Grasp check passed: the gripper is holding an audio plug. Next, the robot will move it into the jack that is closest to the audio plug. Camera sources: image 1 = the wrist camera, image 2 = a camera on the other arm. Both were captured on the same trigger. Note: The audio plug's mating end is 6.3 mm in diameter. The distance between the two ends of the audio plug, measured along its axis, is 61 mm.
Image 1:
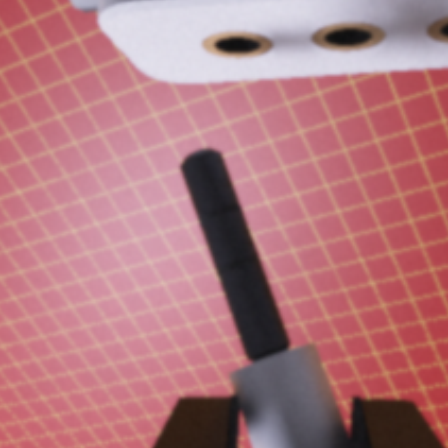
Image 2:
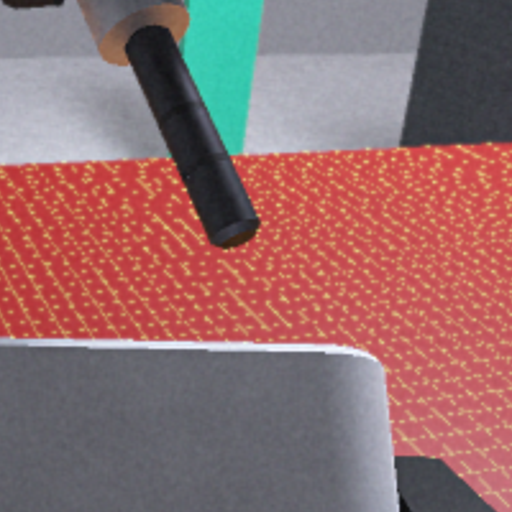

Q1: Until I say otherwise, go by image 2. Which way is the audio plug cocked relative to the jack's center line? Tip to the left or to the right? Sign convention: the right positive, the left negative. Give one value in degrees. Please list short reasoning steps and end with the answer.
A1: Tip at [238, 239]
30 mm back along its center line: [144, 36]
If it were straight, that would be at [227, 20]
The difference has a component of 82.7 px to the left
At about 7.95 px/mm, that's 82.7 / 7.95 = 10.4 mm
Its back end leans asin(10.4 / 30) = 20° that way, so its tip points to the right
Final answer: 20
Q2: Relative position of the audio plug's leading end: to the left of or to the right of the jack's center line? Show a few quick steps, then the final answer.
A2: Tip at [238, 239], jack at [196, 375]
Gap along the axis ≈ 16.0 mm
Pushed straight in, it lands at [245, 376]
Its miss has a component of 48.9 px to the right
Scale that way ≈ 9.27 px/mm
Offset = 48.9 / 9.27 = 5.3 mm
Final answer: Right
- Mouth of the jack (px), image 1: [237, 45]
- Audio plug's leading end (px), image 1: [198, 154]
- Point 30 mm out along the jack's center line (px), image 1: [234, 252]
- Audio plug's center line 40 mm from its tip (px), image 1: [297, 431]
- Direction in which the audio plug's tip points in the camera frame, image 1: [-0.33, -0.92, 0.22]
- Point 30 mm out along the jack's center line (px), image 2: [188, 132]
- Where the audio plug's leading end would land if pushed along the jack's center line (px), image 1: [201, 47]
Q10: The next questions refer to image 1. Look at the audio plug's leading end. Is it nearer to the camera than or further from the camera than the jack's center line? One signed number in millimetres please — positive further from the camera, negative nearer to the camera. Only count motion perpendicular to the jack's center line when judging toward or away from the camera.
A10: 1.1
